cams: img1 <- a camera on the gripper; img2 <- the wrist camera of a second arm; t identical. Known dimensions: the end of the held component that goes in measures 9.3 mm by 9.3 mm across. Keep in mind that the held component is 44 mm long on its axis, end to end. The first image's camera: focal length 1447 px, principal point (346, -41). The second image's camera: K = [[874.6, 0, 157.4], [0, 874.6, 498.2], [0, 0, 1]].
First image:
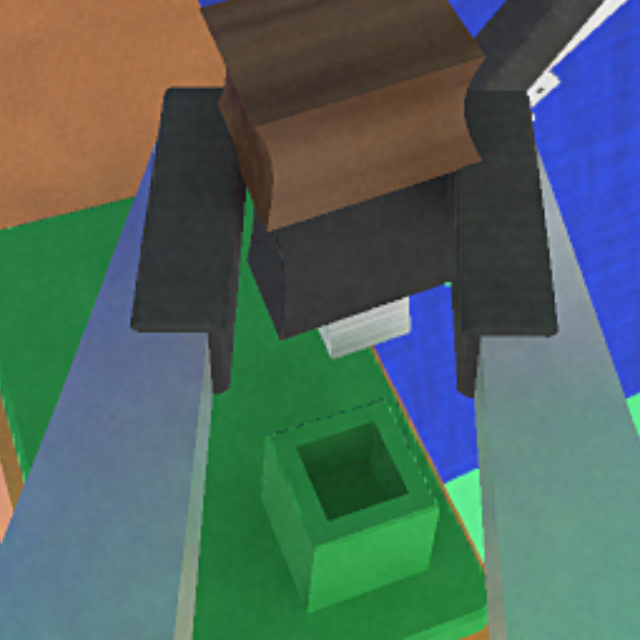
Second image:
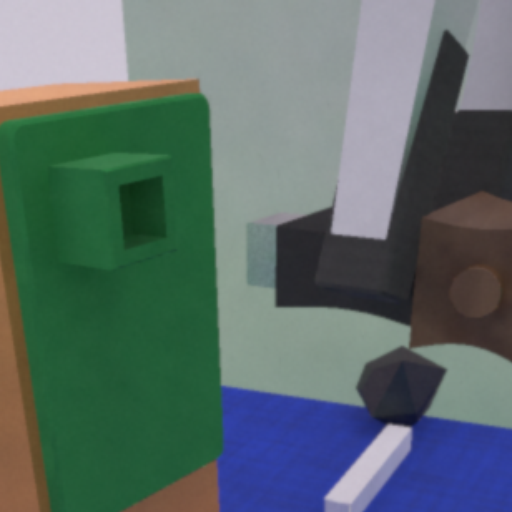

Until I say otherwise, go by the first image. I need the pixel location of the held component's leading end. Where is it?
(356, 315)
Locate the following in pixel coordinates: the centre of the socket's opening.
(351, 469)
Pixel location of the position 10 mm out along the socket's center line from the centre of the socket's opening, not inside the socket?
(358, 421)
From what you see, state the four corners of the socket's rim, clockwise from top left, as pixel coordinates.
(295, 446), (374, 421), (409, 493), (327, 521)
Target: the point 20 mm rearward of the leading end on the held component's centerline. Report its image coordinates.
(348, 198)
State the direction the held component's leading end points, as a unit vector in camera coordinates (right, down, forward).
[0.04, 0.76, 0.64]
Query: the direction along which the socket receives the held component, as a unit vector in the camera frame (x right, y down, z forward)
[-0.08, 0.78, 0.62]
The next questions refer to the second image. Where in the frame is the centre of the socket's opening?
(143, 212)
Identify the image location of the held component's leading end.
(261, 248)
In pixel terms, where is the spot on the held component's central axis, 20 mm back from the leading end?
(382, 260)
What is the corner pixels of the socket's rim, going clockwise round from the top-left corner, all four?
(118, 185), (162, 175), (166, 237), (124, 250)
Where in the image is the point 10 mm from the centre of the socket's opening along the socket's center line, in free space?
(186, 216)
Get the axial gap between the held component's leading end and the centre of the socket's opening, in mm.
25.4
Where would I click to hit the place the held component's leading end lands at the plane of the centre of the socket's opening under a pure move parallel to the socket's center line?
(145, 234)
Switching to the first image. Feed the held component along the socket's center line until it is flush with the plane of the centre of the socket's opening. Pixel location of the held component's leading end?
(339, 445)
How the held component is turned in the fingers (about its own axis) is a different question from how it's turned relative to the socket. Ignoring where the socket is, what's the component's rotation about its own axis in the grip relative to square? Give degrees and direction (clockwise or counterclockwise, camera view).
22° counterclockwise
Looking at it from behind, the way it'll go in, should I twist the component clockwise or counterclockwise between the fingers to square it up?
clockwise
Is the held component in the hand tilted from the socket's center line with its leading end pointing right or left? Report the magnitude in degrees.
6 deg right
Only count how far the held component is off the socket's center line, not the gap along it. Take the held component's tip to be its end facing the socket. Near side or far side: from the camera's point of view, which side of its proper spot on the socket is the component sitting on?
Far side
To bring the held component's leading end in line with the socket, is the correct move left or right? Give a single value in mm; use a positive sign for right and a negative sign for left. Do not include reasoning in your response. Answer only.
+1.9
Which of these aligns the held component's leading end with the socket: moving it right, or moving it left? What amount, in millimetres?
1.9 mm right
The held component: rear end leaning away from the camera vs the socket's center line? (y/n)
No
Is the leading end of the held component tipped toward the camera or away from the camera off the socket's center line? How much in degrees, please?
3 deg away
